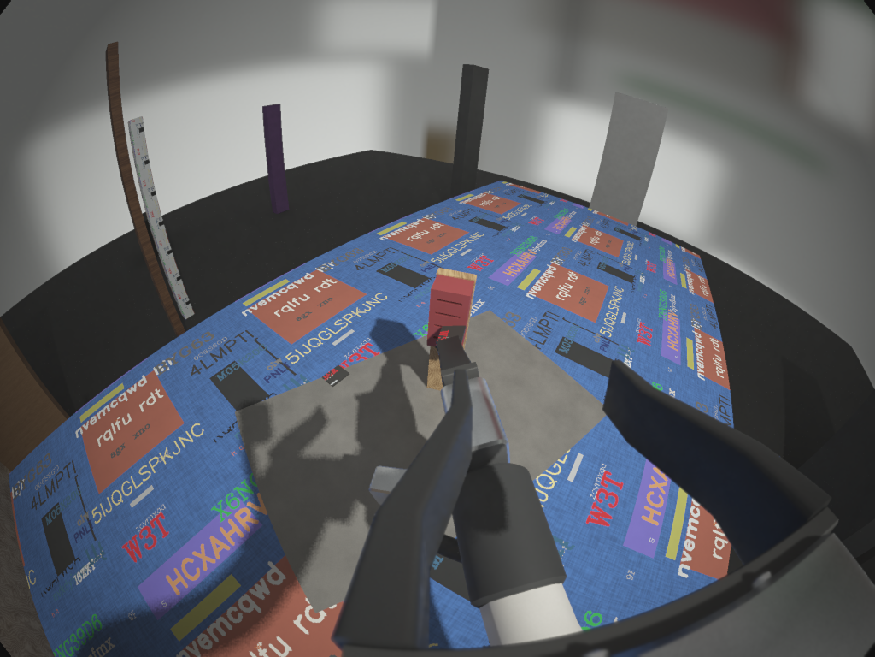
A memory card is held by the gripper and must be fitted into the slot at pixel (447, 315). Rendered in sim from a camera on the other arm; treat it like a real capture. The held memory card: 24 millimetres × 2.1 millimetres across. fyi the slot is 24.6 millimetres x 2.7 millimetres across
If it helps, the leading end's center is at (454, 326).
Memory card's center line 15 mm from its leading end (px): (451, 335)
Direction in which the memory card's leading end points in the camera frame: [0.23, -0.61, 0.76]
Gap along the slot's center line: 1 mm
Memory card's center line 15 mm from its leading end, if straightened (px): (451, 335)
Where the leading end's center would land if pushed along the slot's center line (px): (454, 325)
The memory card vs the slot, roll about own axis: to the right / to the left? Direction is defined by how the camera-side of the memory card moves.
Left
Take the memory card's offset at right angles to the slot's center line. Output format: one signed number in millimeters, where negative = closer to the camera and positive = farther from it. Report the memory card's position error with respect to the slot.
10
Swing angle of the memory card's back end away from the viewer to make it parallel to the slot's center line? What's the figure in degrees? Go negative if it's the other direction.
0
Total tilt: 0 degrees
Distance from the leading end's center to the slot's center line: 14 mm
